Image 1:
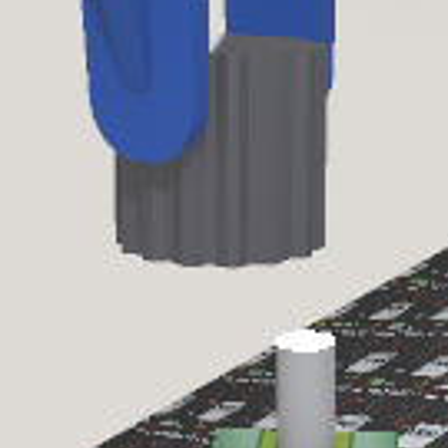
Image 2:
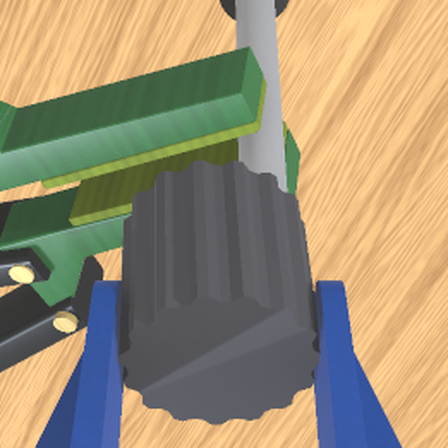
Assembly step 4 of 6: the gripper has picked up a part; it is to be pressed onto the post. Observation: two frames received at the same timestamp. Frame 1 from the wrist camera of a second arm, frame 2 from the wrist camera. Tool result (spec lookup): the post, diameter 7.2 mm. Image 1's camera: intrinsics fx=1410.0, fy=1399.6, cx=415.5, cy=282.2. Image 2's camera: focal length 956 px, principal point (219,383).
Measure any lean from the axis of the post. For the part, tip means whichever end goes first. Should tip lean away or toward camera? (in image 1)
away
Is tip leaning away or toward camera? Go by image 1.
toward
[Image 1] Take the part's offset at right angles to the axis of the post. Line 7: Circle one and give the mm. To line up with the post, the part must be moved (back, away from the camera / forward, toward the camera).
Back, away from the camera, 2 mm
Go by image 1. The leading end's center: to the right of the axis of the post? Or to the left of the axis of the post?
Left
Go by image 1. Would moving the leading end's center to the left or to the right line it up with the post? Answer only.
Right
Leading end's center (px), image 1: (221,242)
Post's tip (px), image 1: (305,340)
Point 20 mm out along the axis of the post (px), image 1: (304,180)
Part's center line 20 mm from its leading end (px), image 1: (221,70)
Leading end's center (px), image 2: (213,231)
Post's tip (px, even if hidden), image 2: (263,204)
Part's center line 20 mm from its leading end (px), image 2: (219,345)
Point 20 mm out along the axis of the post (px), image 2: (267,303)
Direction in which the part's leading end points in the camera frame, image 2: [-0.04, -0.79, 0.62]
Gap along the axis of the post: 13 mm
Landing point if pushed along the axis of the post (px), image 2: (214,167)
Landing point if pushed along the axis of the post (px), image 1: (224,349)
